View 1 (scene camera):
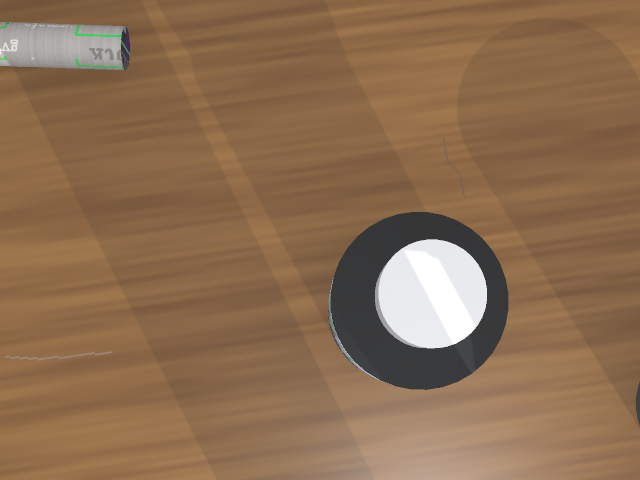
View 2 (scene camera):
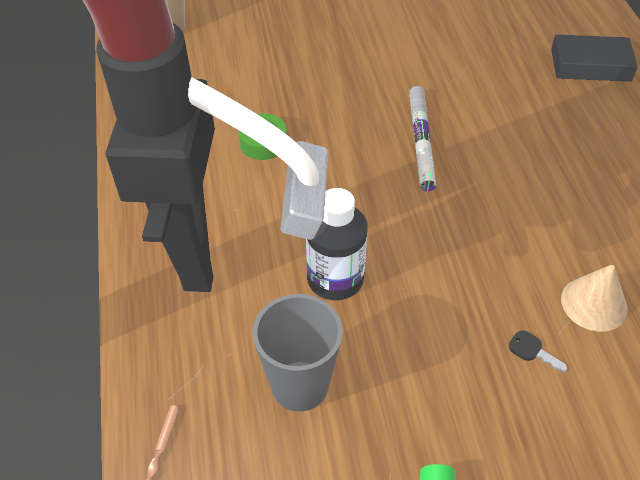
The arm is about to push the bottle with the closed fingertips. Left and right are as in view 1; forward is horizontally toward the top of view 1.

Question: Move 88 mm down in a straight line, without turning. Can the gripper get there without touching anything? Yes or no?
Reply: No
